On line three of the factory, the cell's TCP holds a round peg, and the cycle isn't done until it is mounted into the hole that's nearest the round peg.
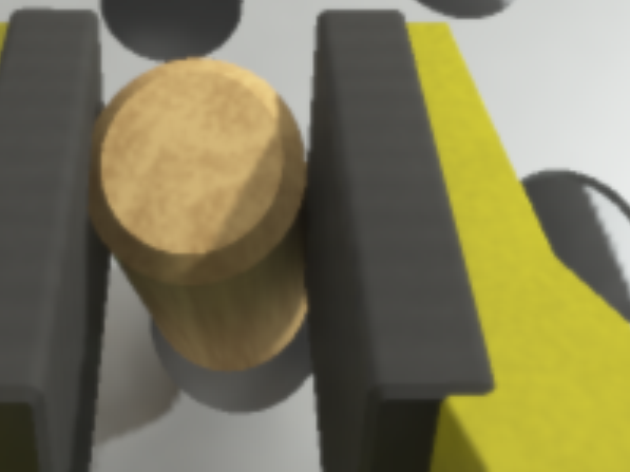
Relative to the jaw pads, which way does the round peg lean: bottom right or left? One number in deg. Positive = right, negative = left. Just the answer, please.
4.9
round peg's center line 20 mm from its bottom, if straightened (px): [254, 195]
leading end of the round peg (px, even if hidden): [230, 285]
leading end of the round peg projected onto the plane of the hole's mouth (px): [222, 313]
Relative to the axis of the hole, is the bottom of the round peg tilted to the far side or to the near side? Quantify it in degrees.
9.5 degrees to the far side
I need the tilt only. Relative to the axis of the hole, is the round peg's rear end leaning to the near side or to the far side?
near side
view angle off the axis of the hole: 18.3 degrees
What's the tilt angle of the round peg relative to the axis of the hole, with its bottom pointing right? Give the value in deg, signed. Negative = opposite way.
6.8
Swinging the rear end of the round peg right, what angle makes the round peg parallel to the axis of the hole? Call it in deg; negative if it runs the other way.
6.8
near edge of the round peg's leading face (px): [211, 352]
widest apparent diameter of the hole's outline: 186 px
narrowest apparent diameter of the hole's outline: 173 px
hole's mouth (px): [238, 315]
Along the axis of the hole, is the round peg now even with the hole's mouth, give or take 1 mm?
no
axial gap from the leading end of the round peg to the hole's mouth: 7.8 mm
